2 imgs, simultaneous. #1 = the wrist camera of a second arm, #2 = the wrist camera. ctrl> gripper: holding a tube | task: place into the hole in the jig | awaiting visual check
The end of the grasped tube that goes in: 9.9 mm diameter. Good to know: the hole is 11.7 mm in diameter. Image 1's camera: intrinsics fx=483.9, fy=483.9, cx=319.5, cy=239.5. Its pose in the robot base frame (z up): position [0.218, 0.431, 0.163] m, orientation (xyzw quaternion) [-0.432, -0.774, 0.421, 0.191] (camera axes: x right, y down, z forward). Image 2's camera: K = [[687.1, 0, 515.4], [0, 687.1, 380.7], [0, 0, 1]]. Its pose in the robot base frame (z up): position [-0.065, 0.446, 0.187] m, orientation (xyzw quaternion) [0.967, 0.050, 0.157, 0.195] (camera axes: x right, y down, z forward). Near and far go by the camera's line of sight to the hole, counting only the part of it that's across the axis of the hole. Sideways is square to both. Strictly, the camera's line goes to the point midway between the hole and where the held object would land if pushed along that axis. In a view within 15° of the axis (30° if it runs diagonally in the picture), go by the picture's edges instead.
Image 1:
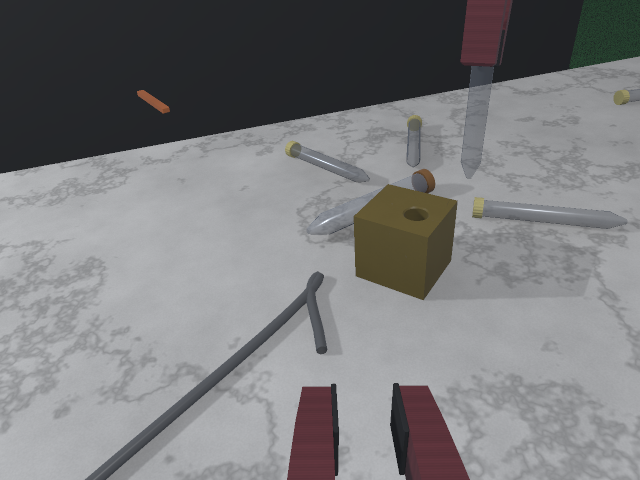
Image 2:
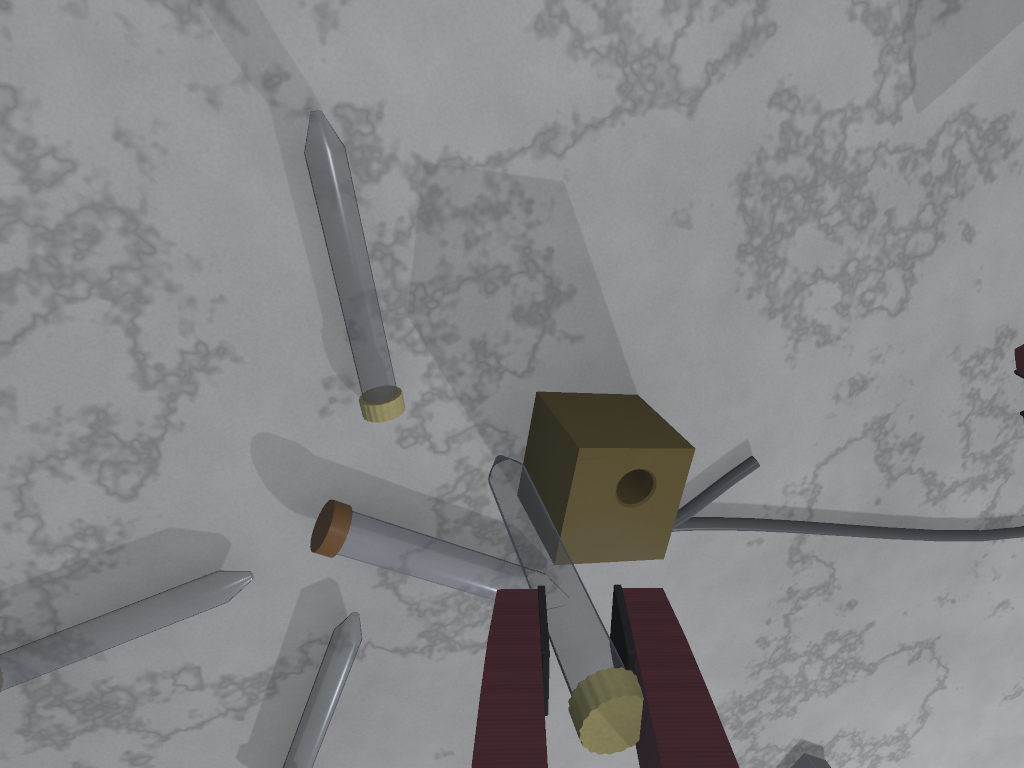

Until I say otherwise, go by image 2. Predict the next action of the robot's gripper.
Swing the tube's back end 2 degrees right, pivoting on its tip. Shift the tube 25.8 mm right and 35.6 mm away from the camera. Then slide it straight in.
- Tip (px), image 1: (468, 178)
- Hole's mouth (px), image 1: (416, 213)
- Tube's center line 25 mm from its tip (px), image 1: (474, 132)
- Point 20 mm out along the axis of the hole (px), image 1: (418, 176)
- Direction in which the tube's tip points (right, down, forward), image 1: [0.05, 0.84, 0.54]
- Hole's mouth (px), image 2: (635, 488)
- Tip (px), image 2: (499, 459)
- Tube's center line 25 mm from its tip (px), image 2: (524, 514)
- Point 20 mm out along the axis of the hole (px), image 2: (669, 528)
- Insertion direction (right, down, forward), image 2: [-0.28, -0.39, 0.87]
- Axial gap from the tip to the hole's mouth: 1.2 mm
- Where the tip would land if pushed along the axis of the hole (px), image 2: (498, 456)
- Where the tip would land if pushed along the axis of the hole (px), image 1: (468, 180)
